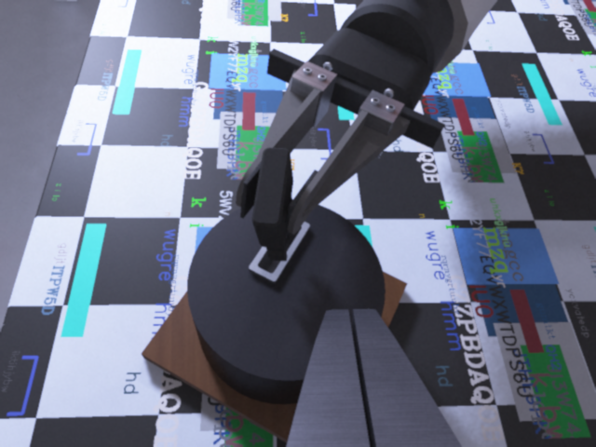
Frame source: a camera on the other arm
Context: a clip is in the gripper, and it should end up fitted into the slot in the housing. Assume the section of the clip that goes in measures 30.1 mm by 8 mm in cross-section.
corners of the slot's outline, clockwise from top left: (287, 218), (302, 226), (272, 274), (256, 266)
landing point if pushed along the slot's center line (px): (280, 245)
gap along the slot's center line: 11.8 mm
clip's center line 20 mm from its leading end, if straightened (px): (283, 209)
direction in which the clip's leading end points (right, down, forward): [0.05, 0.42, 0.91]
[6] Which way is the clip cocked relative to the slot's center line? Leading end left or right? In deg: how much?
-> 7° right
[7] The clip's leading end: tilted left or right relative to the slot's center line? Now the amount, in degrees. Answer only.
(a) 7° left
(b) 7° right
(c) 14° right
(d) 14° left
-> b
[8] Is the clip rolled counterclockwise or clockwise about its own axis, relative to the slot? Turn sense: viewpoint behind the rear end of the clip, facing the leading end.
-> counterclockwise
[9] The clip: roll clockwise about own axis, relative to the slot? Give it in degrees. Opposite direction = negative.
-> -22
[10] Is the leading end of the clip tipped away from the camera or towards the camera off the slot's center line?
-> away
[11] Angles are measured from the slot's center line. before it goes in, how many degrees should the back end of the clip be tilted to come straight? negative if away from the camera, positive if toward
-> -8°
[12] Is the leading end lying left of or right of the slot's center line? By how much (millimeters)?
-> 0.1 mm right
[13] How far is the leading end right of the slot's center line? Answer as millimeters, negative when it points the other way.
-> 0.1
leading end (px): (281, 233)
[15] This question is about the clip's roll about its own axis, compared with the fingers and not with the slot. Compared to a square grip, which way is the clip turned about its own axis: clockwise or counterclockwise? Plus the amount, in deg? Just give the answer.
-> 22° counterclockwise
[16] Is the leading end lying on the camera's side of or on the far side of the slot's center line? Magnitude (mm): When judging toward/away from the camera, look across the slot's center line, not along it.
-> 0.2 mm to the camera's side
